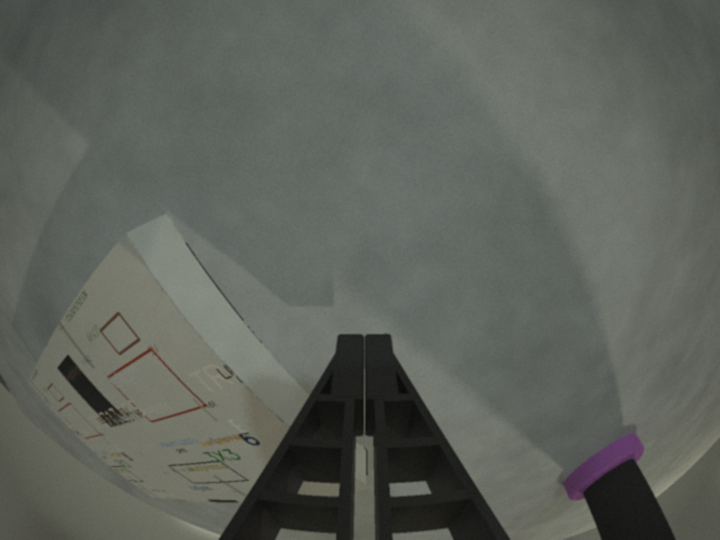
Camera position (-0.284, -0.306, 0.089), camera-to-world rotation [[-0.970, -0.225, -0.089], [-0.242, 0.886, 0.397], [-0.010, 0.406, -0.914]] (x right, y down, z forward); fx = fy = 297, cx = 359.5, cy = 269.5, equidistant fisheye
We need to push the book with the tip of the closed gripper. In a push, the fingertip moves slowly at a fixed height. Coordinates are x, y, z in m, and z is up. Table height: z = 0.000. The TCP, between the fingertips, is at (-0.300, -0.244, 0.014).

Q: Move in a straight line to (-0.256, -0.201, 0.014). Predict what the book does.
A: It slides along with almost no turn.

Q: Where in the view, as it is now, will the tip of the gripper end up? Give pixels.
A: (234, 403)

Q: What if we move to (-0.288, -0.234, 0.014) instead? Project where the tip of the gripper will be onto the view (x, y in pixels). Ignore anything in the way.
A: (322, 368)

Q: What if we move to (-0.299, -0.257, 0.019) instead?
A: (370, 334)

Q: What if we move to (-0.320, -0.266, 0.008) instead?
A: (439, 301)
